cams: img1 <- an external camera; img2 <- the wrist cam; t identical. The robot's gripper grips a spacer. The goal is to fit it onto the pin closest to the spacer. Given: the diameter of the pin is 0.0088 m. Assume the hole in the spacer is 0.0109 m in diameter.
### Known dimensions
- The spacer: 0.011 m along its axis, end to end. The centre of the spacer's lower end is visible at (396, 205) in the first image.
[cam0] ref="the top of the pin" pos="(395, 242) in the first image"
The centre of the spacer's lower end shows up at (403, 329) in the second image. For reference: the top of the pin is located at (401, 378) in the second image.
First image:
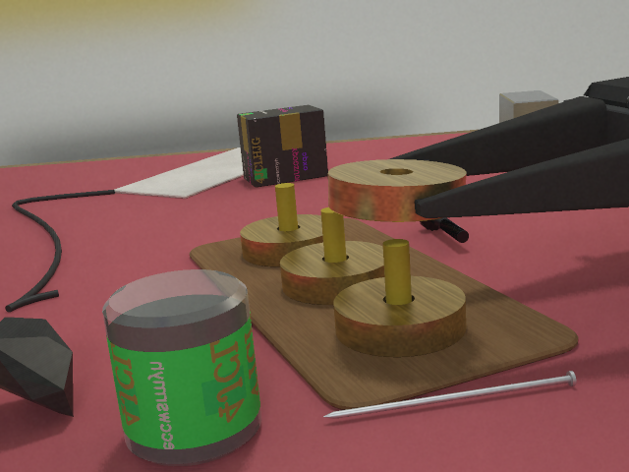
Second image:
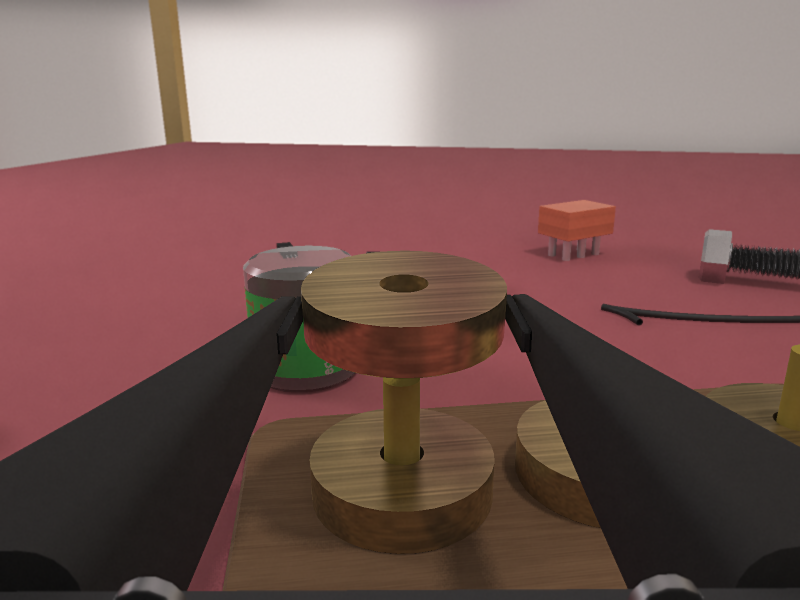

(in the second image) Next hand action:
Swing the spacer's upper end 4 degrees away from the camera, pivoting on its bottom. Move the spacer 1.0 mm away from the camera. Then slide it straight on.
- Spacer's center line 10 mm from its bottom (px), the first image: (396, 175)
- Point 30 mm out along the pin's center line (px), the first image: (391, 155)
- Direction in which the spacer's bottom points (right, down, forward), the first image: [0.02, 0.96, 0.28]
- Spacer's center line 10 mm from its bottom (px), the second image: (403, 288)
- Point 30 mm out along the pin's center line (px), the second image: (400, 255)
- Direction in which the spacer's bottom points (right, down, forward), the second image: [0.00, 0.92, 0.38]
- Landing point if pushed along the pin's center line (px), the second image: (404, 380)
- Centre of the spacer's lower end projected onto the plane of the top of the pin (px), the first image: (398, 241)
